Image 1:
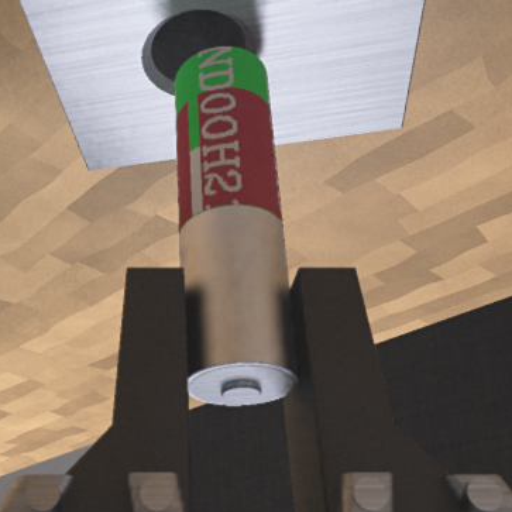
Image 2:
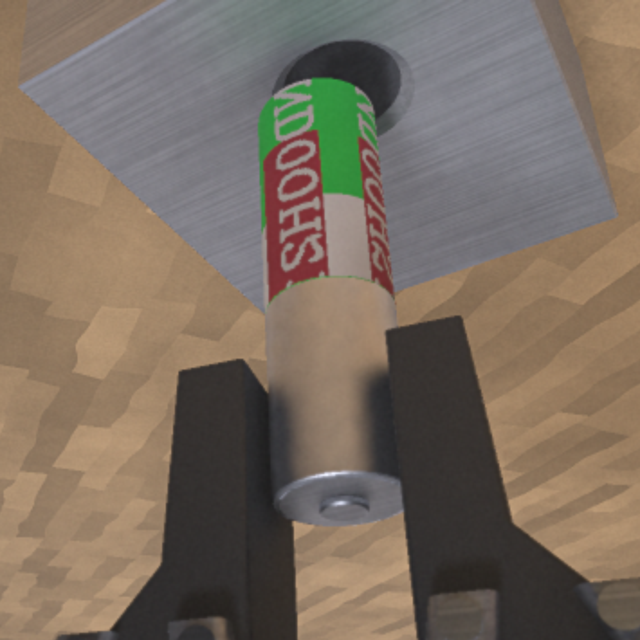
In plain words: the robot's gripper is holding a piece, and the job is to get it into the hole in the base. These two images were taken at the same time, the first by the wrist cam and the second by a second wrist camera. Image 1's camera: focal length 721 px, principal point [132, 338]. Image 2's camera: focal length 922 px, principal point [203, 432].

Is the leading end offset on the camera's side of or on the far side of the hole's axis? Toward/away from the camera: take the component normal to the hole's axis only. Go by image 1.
far side
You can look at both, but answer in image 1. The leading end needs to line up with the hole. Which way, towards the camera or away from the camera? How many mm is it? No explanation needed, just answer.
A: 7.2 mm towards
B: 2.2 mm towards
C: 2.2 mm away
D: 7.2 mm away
B
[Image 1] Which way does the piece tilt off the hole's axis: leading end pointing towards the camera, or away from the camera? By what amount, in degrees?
0°
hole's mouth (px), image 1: [198, 56]
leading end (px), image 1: [220, 81]
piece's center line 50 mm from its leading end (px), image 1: [235, 303]
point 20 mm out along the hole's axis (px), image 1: [202, 134]
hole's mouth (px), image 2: [342, 97]
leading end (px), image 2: [315, 121]
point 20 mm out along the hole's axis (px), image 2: [351, 195]
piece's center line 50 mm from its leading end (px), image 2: [336, 399]
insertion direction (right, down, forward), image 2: [0.00, -0.90, 0.44]
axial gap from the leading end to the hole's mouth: 5.1 mm
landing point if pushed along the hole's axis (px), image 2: [313, 97]
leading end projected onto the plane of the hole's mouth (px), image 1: [219, 62]
